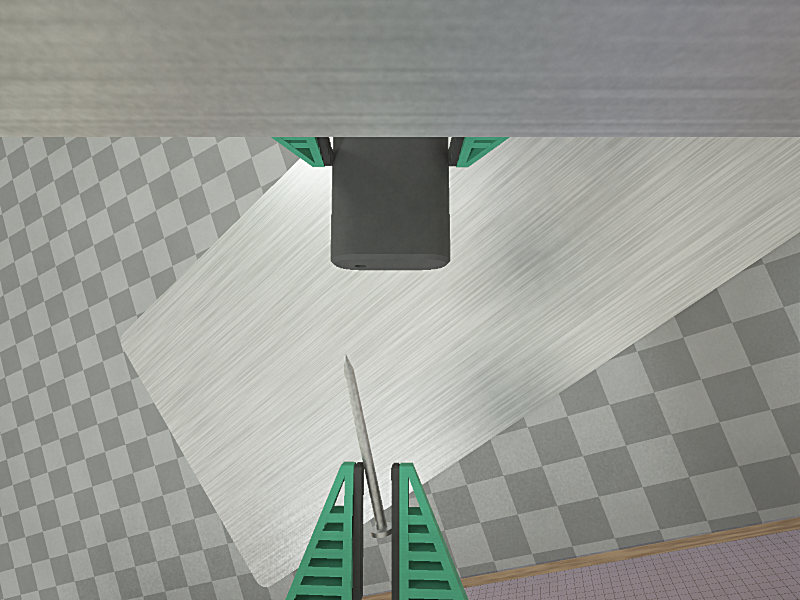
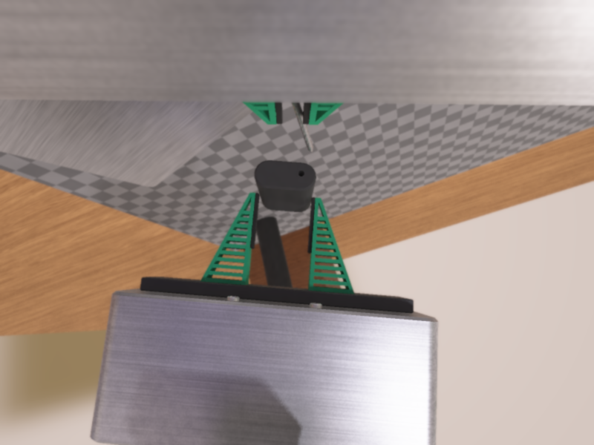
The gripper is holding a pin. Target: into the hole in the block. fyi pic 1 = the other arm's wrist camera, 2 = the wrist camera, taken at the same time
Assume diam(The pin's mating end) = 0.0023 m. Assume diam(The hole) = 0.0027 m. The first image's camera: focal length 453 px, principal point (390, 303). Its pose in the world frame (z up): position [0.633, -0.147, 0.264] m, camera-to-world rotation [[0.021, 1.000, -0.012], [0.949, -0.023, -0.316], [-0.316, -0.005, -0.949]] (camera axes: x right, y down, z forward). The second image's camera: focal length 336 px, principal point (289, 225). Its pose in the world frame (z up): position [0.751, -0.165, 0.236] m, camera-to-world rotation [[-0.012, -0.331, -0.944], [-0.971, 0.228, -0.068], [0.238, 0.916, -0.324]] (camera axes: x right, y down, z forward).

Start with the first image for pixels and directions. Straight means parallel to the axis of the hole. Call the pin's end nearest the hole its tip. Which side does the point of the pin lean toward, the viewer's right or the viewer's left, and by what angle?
The viewer's left, 13°

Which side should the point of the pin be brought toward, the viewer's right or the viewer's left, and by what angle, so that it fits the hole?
The viewer's right, 13°

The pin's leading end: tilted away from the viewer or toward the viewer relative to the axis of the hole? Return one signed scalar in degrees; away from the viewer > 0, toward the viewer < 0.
-2

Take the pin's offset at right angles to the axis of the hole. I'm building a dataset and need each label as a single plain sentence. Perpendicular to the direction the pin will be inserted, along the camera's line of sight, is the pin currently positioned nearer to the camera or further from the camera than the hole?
It is positioned further from the camera.

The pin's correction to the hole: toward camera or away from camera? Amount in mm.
Toward camera, 1.4 mm.

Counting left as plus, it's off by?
3.0 mm

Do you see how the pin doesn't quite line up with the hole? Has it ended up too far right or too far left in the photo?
It's ended up too far left.
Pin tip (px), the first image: (345, 354)
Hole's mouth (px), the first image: (360, 266)
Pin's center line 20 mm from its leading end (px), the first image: (364, 446)
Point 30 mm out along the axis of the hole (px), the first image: (358, 403)
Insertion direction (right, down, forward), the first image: [0.00, -0.99, 0.14]
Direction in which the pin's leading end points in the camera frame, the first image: [-0.22, -0.97, 0.08]
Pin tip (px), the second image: (311, 152)
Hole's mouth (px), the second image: (301, 173)
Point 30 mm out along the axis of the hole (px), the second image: (304, 141)
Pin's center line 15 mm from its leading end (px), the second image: (304, 130)
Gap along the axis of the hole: 19.6 mm
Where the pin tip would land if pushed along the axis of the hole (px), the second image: (308, 171)
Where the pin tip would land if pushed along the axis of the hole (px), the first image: (346, 267)

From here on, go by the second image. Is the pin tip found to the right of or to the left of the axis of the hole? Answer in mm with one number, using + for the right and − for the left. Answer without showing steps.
3.0

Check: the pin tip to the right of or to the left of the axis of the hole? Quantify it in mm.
Right, 3.0 mm
